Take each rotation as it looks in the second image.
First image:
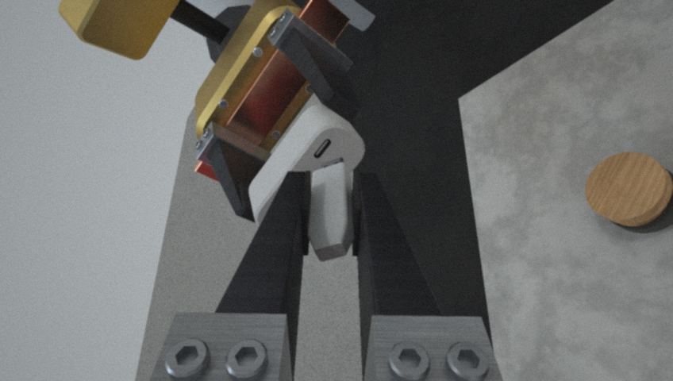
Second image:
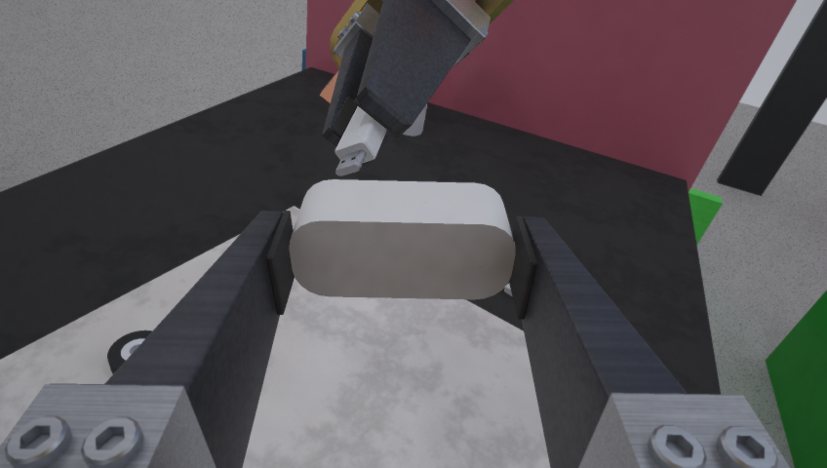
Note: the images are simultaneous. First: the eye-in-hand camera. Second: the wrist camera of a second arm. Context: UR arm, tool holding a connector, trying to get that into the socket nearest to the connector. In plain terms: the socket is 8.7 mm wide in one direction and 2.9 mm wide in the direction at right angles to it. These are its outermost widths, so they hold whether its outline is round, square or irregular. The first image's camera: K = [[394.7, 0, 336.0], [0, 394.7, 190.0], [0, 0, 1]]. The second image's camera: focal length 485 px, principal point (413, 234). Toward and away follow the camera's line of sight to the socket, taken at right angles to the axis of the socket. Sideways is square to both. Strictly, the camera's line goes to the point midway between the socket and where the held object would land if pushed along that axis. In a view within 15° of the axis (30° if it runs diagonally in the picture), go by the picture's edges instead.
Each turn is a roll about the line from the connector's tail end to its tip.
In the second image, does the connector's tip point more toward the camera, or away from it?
toward

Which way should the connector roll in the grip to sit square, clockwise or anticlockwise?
anticlockwise

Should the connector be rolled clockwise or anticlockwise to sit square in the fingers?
anticlockwise
